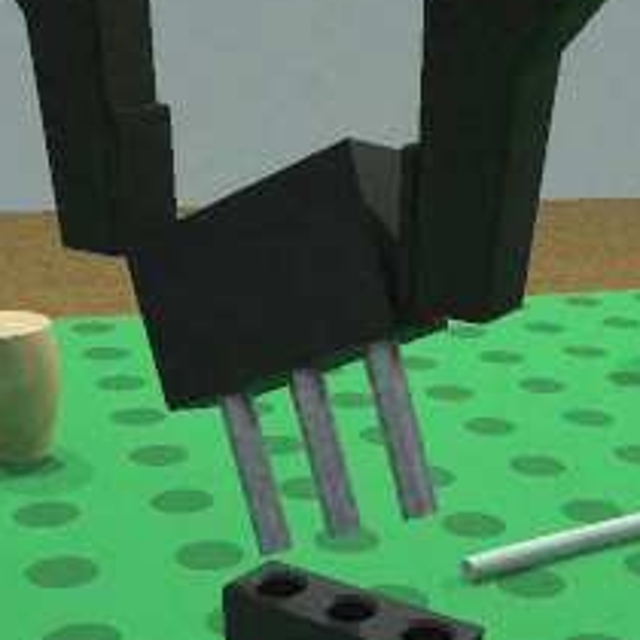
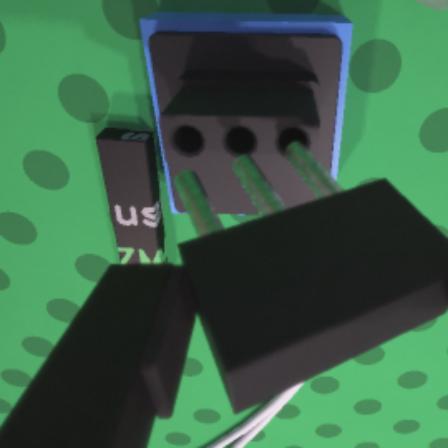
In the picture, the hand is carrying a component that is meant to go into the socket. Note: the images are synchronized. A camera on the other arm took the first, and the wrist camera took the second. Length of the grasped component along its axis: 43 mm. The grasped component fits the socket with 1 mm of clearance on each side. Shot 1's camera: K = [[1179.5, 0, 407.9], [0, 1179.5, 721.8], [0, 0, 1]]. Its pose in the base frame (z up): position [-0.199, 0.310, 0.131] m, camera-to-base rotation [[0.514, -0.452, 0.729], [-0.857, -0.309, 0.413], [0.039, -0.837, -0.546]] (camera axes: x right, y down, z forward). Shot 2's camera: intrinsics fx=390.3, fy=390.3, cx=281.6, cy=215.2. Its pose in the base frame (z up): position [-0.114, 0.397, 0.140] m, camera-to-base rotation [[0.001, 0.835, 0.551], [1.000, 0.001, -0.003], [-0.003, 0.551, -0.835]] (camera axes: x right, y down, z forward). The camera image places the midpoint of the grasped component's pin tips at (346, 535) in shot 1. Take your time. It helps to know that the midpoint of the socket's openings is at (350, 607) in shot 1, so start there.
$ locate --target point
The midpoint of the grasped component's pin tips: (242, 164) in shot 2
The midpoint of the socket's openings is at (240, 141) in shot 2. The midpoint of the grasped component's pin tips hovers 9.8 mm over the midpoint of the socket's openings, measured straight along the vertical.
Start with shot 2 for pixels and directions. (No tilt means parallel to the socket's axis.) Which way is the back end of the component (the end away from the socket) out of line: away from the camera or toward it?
Away from the camera

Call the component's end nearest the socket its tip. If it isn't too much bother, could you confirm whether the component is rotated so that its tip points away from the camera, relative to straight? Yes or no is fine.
No

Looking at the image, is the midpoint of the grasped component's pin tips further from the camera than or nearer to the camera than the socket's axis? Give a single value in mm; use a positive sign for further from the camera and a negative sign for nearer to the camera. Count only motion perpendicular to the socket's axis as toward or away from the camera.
+0.6

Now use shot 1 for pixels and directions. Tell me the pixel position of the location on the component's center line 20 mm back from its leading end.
(307, 383)

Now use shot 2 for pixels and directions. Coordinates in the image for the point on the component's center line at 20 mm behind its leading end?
(284, 228)

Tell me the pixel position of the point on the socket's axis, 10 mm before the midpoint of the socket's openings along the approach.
(235, 160)

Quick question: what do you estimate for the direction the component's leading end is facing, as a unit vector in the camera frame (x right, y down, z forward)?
[-0.43, -0.64, 0.64]

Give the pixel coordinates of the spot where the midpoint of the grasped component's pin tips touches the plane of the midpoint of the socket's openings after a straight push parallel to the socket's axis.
(246, 145)

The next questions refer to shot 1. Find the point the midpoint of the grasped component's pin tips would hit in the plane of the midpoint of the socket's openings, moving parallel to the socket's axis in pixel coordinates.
(345, 602)

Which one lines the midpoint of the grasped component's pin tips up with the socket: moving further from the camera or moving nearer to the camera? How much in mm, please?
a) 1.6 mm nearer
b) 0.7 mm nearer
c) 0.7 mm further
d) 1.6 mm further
a
